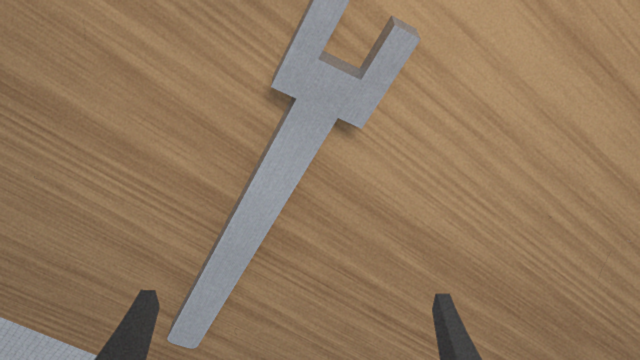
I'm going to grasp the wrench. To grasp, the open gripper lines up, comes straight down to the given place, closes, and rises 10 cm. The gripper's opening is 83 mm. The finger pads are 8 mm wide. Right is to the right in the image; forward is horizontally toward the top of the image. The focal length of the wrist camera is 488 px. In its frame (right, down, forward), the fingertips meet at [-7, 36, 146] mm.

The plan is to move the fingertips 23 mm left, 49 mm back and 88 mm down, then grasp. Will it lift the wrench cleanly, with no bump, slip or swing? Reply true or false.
false

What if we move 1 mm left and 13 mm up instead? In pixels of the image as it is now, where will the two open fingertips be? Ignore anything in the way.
[139, 334] and [437, 338]

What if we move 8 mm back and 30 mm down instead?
[185, 244] and [415, 247]

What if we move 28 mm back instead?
[174, 352] and [422, 355]

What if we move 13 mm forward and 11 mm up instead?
[135, 296] and [446, 300]

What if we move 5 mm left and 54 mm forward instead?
[91, 146] and [446, 150]

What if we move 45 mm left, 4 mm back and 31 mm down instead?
[57, 235] and [289, 238]

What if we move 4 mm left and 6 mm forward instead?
[140, 284] and [423, 287]

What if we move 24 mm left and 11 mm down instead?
[91, 269] and [351, 272]
